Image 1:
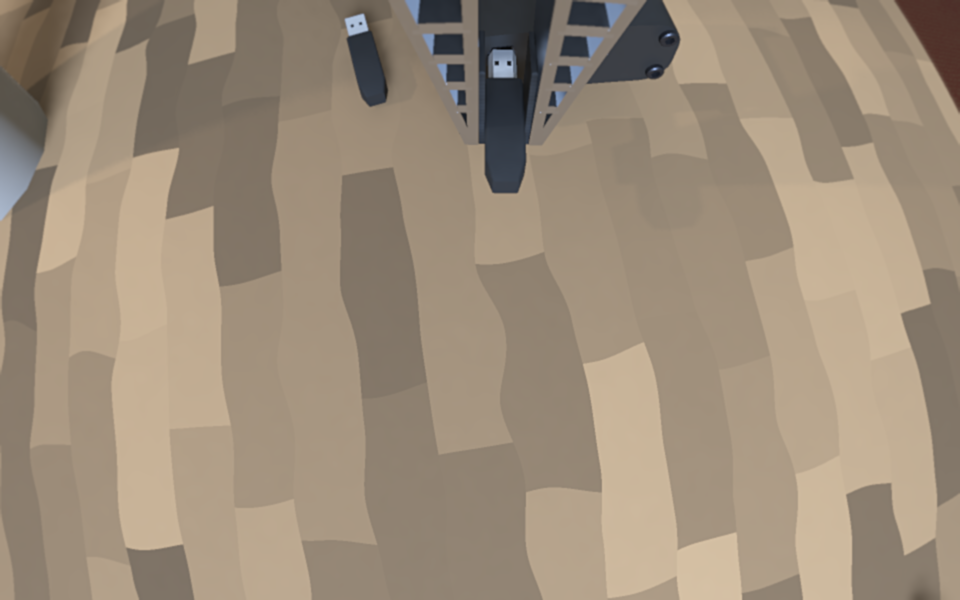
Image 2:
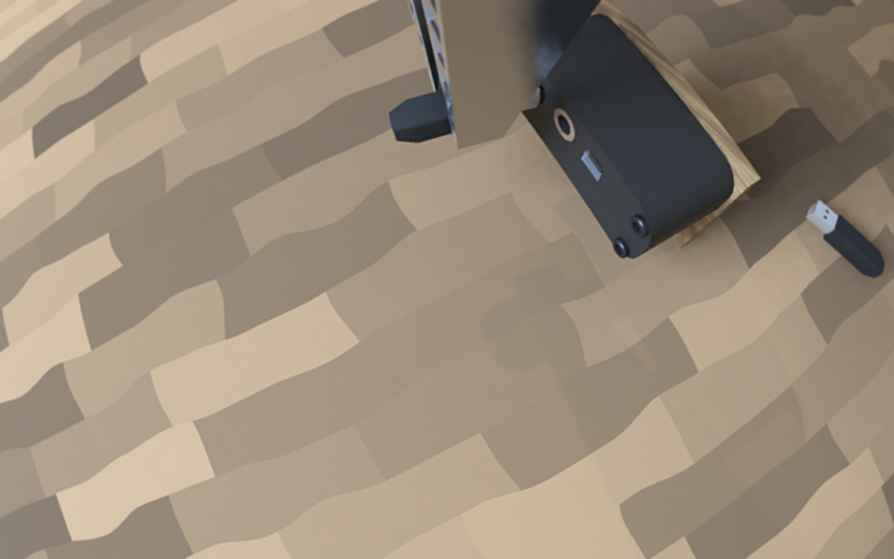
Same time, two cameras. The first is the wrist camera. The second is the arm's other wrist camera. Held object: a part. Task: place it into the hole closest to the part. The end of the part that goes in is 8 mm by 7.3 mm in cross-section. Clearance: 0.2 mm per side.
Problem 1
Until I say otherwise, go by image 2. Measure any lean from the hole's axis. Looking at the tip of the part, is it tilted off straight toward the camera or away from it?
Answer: Toward
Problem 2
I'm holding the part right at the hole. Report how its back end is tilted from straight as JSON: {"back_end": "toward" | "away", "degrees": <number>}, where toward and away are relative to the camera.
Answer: {"back_end": "away", "degrees": 4}
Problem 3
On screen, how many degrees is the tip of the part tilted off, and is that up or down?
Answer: 9°, down
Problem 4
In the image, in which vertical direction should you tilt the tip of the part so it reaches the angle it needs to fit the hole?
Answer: Up
